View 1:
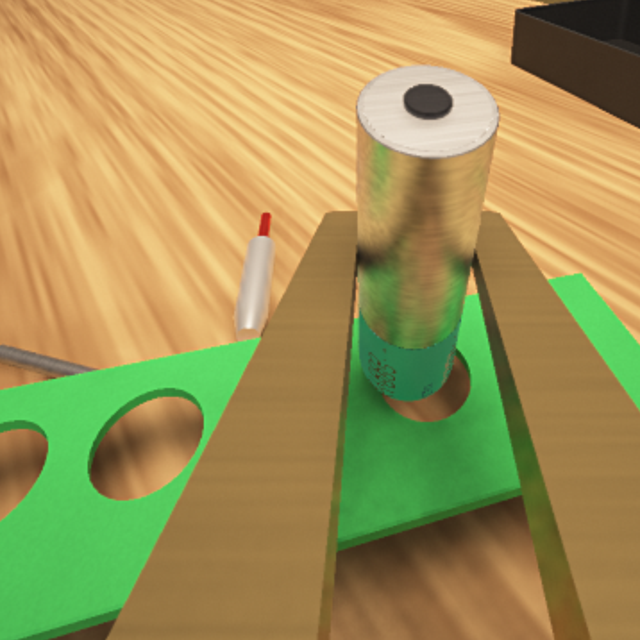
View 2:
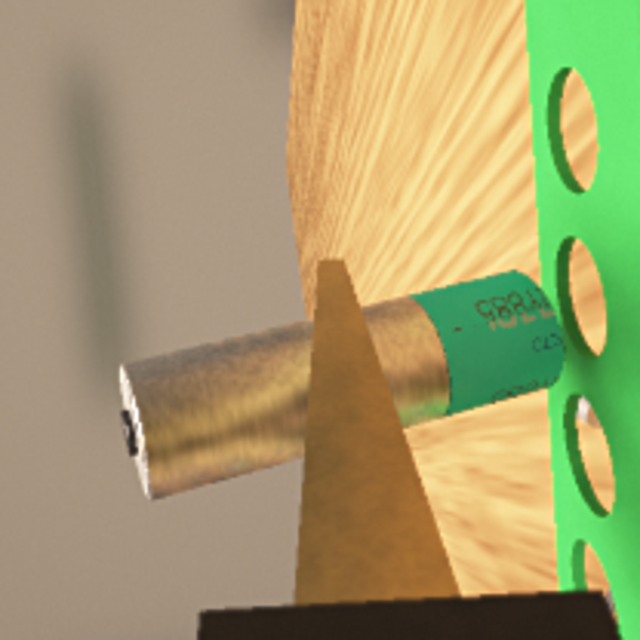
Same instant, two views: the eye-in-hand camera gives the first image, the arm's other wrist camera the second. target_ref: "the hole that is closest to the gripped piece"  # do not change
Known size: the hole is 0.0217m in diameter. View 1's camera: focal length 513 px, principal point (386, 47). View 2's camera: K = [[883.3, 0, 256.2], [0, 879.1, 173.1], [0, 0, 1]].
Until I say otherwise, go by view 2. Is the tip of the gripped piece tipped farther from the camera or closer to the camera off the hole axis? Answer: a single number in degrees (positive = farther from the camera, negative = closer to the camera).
+12
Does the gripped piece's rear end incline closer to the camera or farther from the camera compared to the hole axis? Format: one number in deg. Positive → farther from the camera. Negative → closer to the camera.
-12
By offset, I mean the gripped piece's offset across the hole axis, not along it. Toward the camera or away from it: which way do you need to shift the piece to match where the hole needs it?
Toward
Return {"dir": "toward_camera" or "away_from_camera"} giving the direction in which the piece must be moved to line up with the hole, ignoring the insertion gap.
{"dir": "toward_camera"}
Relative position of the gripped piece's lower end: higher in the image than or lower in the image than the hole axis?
lower
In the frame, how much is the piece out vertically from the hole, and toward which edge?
4.2 mm, toward the bottom edge
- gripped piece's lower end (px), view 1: (406, 348)
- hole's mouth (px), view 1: (423, 374)
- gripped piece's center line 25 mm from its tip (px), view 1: (411, 283)
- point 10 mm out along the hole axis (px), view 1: (425, 341)
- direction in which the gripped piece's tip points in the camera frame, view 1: [-0.02, 0.83, 0.55]
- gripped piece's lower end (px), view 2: (528, 328)
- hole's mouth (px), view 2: (578, 297)
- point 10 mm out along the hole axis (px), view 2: (522, 304)
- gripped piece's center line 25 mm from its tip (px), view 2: (398, 362)
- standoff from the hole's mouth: 9.2 mm
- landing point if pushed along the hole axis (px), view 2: (580, 322)
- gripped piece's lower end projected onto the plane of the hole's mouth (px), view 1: (405, 379)
